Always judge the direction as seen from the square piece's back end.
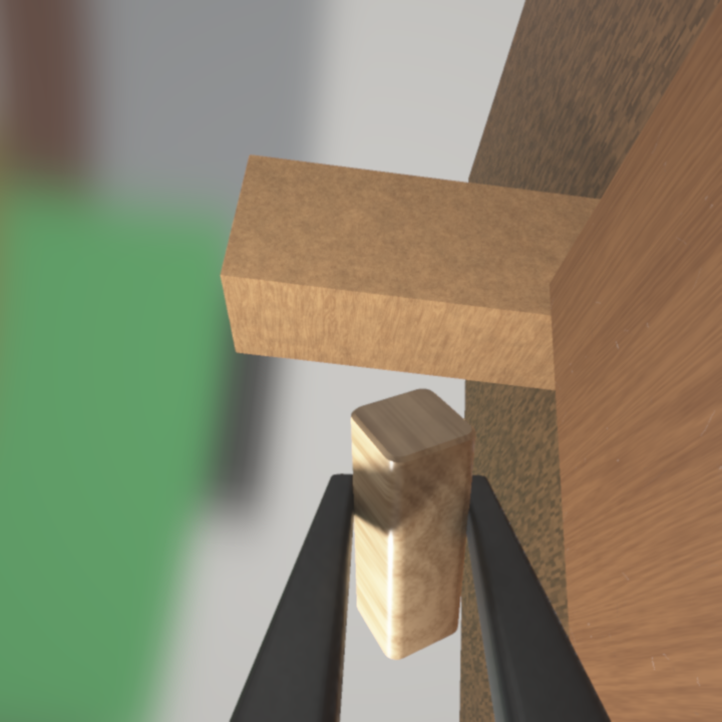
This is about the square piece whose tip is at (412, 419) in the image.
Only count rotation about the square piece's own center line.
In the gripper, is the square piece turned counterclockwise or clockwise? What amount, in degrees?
29 degrees clockwise
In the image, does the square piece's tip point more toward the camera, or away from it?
Toward
